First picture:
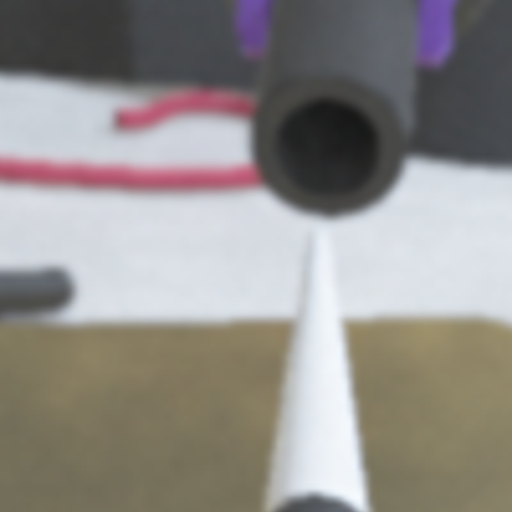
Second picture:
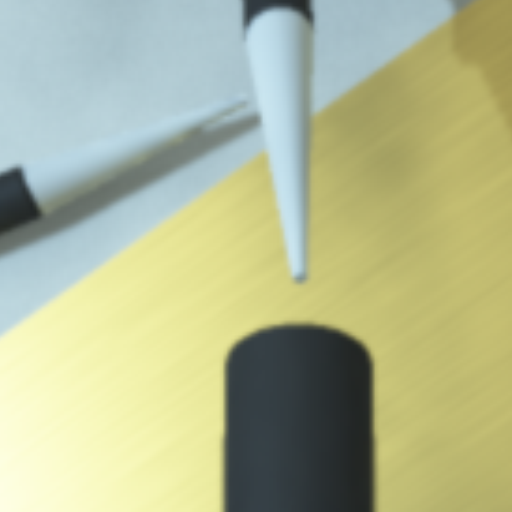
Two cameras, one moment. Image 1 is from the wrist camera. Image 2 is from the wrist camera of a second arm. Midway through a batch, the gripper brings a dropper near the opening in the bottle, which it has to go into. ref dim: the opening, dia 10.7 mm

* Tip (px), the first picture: (317, 236)
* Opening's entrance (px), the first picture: (328, 149)
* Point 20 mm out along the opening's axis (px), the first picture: (313, 263)
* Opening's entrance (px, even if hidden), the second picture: (298, 361)
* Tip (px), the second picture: (300, 278)
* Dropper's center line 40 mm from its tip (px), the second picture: (279, 27)
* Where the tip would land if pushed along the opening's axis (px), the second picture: (300, 372)
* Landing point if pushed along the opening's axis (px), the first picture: (326, 169)
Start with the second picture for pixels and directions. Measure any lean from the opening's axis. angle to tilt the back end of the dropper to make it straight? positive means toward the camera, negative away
+5.0°
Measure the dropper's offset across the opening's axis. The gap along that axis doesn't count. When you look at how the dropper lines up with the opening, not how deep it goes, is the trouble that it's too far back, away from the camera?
Yes
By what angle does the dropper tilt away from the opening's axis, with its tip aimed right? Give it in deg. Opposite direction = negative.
+3.8
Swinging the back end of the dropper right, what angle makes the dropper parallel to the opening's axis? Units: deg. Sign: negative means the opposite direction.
+3.8
